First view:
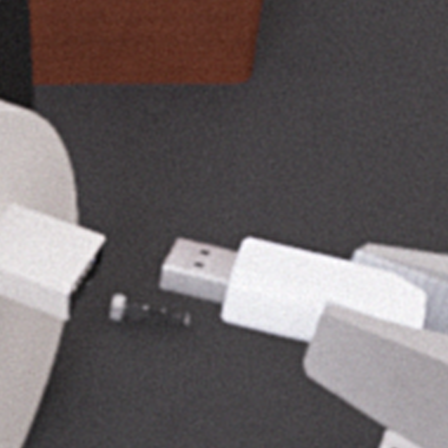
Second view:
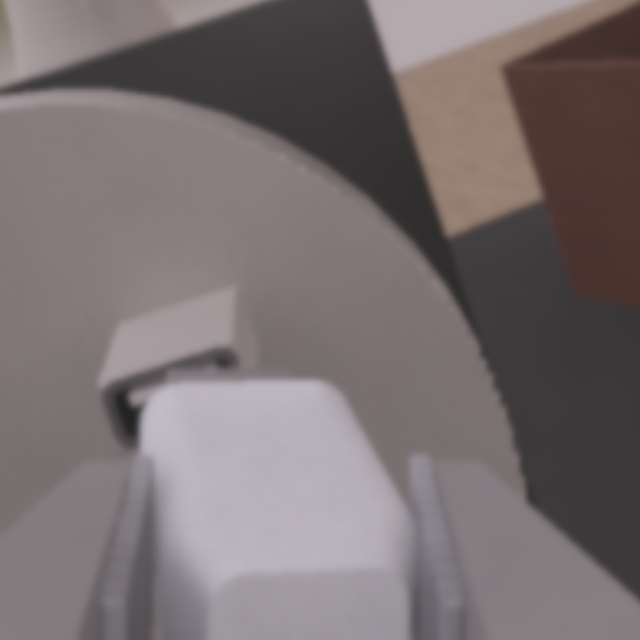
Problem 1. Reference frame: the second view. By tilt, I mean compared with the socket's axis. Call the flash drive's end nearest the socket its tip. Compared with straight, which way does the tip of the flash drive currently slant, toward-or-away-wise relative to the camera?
Away from the camera

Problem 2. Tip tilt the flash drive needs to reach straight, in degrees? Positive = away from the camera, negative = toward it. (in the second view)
-4°

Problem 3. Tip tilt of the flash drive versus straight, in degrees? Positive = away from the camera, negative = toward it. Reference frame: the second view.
+4°

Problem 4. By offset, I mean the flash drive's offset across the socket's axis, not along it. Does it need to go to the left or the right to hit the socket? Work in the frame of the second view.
left

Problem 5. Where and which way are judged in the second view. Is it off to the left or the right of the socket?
right

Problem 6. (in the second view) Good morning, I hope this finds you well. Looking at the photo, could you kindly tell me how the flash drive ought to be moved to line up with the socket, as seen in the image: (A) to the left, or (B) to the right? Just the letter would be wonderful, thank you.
A

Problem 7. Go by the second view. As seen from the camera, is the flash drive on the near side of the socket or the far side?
near

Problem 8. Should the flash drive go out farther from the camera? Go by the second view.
Yes

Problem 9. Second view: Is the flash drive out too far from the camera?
No

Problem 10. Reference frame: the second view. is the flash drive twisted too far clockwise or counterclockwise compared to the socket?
clockwise

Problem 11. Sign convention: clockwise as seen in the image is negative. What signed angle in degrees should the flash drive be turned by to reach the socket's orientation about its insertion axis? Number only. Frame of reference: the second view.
20

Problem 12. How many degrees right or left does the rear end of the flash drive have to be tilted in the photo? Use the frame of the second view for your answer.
8° left.

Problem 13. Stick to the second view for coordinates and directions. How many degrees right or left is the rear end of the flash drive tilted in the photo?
8° right.

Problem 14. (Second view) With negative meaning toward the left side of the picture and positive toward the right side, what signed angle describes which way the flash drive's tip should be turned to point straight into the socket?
+8°
